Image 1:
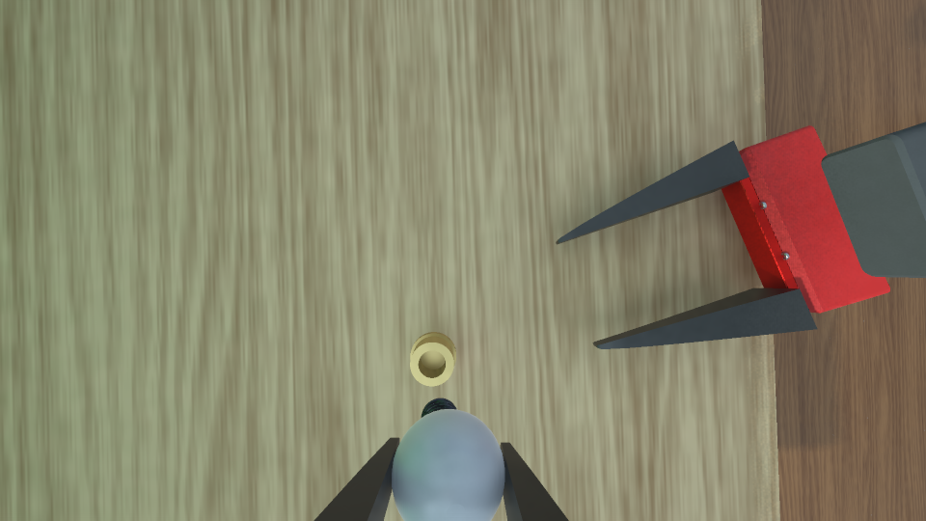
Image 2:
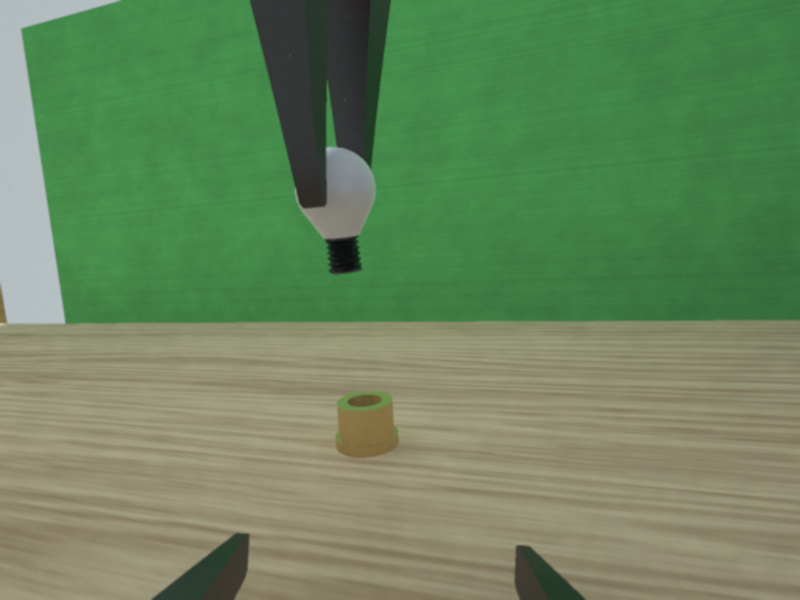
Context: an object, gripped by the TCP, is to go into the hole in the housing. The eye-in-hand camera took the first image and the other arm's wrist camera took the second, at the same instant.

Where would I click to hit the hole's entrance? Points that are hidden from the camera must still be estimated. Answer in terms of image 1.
[432, 364]

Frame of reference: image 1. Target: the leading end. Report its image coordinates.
[439, 415]

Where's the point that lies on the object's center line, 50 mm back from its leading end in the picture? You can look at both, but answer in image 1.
[452, 494]

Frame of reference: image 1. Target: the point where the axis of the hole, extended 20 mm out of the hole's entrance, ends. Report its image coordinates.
[430, 374]

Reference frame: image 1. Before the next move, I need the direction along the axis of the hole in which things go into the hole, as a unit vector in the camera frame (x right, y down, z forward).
[-0.04, 0.01, 1.00]

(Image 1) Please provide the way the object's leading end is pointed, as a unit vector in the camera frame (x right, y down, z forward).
[-0.15, 0.00, 0.99]

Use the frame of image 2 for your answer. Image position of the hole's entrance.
[364, 400]

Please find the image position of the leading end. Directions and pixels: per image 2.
[346, 271]

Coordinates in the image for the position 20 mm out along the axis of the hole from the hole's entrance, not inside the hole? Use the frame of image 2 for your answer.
[362, 363]

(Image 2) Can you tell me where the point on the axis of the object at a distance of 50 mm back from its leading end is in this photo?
[332, 164]

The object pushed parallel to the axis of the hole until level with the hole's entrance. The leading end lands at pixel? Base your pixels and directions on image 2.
[355, 405]

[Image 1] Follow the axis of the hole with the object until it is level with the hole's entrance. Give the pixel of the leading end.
[442, 367]

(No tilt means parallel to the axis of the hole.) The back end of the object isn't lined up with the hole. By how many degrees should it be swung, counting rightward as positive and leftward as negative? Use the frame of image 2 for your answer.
+3°

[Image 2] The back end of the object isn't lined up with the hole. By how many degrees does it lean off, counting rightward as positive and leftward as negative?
-3°

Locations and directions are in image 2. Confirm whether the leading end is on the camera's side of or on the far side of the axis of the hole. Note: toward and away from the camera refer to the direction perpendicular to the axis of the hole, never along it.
Camera's side

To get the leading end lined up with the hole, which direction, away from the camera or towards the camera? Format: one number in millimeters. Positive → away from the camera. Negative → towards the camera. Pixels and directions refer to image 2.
5.5

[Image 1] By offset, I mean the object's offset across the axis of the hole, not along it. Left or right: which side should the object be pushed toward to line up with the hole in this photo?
left

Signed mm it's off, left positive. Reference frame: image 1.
-7.2 mm
